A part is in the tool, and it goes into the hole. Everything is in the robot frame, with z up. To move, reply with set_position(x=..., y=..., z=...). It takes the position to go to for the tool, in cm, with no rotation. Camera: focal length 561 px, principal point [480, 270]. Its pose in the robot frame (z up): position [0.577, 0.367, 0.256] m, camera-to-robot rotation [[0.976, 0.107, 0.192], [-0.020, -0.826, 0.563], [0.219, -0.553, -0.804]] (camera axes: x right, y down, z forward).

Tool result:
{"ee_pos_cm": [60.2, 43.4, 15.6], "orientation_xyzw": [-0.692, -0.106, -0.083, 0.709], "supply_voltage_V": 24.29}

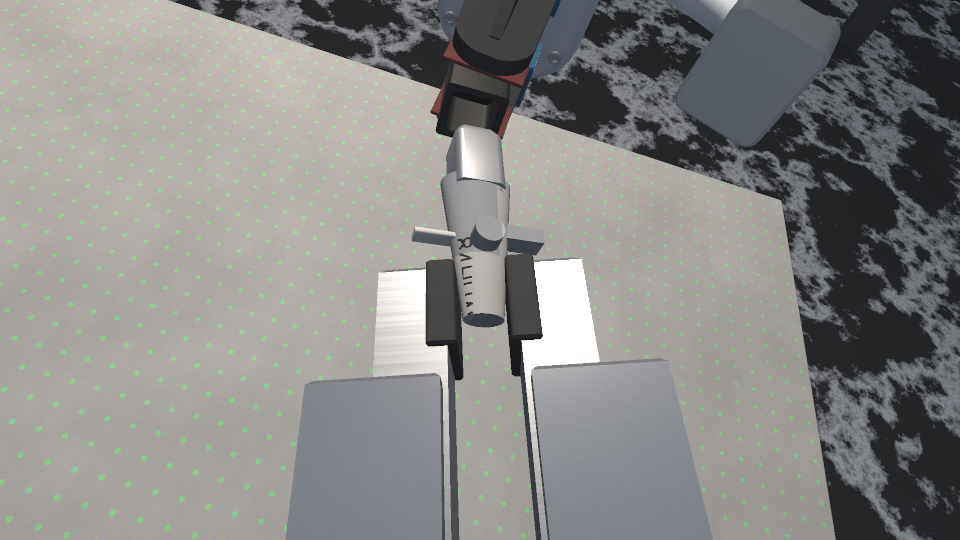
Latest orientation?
[-0.692, -0.106, -0.083, 0.709]
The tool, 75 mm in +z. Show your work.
Now at [60.2, 43.4, 15.6]
Move by [0.0, 0.0, 7.5]
x: 60.2 + 0.0 = 60.2
y: 43.4 + 0.0 = 43.4
z: 15.6 + 7.5 = 23.1
So: set_position(x=60.2, y=43.4, z=23.1)
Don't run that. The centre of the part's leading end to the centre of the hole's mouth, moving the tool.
set_position(x=60.2, y=44.2, z=15.7)
